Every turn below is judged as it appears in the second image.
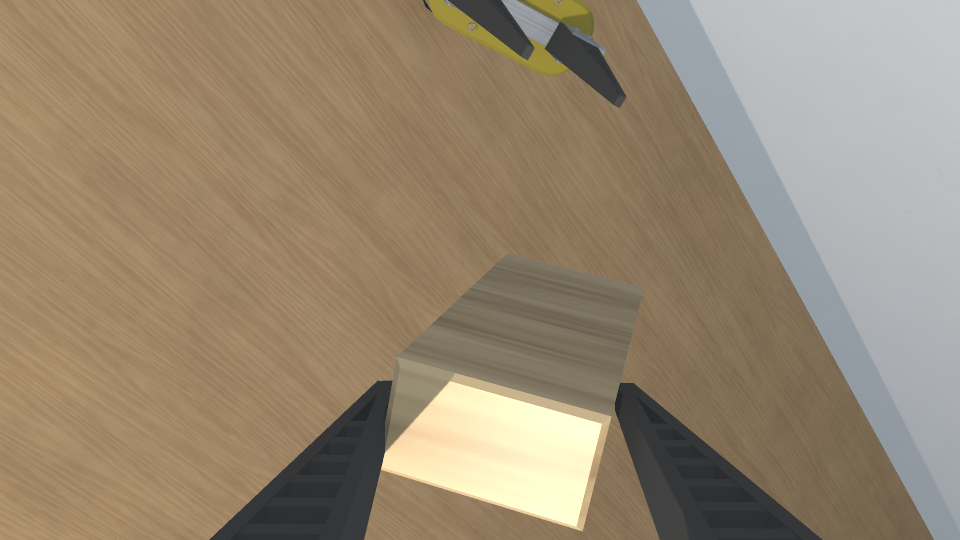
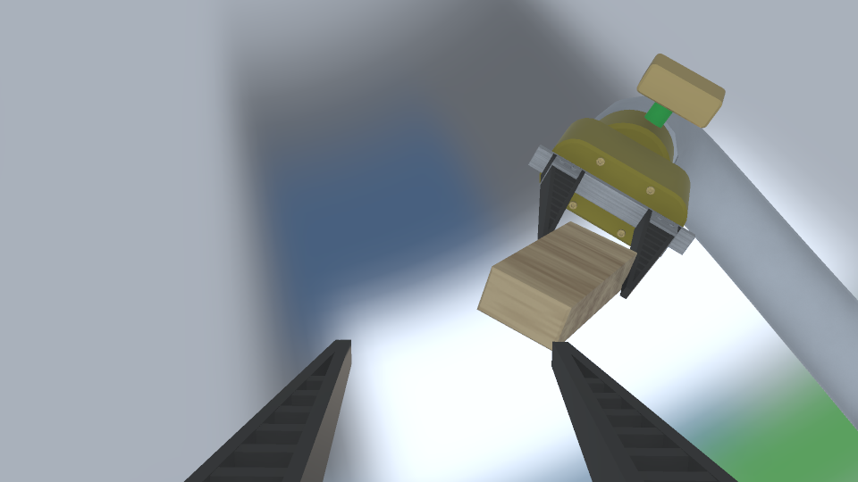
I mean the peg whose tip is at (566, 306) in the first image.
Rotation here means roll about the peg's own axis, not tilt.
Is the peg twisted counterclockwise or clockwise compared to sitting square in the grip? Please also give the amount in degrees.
Counterclockwise, 11°
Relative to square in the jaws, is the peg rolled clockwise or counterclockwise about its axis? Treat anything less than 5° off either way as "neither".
Counterclockwise
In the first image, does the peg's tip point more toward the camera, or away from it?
Away
